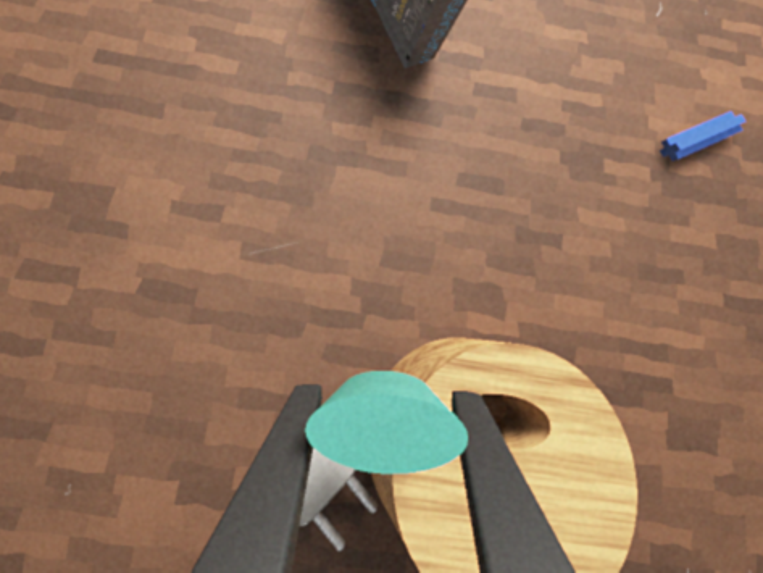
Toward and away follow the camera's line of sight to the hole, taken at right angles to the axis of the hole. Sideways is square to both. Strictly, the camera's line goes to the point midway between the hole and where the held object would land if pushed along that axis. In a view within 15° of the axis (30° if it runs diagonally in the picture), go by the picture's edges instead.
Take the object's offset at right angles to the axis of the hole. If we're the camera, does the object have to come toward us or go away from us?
away from us
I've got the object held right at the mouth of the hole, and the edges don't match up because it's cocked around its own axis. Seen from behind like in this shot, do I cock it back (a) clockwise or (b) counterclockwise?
a
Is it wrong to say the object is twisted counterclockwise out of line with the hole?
No
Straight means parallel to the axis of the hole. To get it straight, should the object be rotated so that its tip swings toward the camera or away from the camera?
Toward the camera
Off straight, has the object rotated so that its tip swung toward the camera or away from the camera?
Away from the camera
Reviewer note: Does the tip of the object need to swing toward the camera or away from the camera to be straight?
The tip needs to swing 11° toward the camera.
